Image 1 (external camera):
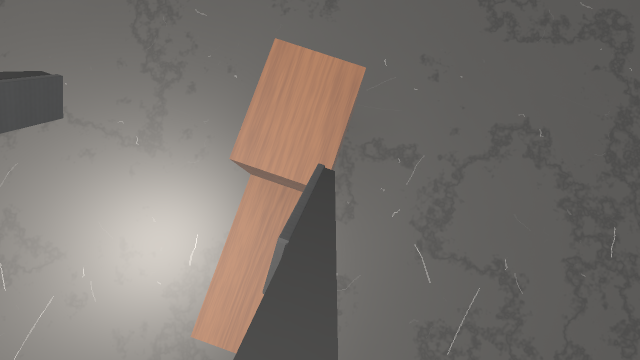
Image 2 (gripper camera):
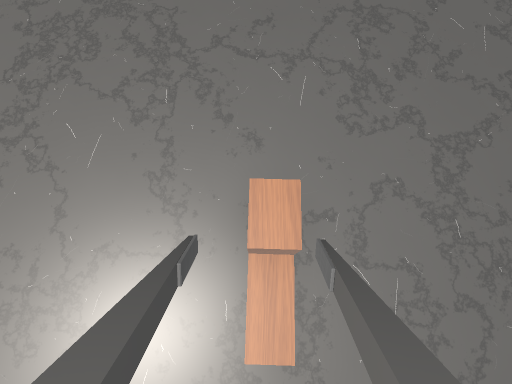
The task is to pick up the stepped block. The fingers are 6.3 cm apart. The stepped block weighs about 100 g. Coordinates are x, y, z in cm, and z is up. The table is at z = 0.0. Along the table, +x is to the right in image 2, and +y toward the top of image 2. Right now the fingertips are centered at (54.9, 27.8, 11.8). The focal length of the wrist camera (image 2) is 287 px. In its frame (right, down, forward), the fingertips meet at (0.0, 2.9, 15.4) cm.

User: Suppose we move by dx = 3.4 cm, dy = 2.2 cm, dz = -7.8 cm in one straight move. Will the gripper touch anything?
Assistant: Yes.

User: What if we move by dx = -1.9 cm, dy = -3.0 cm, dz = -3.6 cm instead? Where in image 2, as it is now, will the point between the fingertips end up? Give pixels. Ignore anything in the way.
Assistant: (226, 300)

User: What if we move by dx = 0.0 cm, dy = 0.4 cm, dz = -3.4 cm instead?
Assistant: (256, 245)

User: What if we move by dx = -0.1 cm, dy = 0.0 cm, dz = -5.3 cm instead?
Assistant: (254, 253)

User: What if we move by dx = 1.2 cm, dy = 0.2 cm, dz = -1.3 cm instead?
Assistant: (278, 245)

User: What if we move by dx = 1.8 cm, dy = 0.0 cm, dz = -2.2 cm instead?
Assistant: (286, 249)

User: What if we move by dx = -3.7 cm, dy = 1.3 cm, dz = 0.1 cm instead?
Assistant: (188, 221)

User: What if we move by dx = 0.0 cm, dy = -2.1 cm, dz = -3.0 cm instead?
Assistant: (256, 286)

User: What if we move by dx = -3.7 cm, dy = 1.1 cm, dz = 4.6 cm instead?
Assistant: (164, 202)
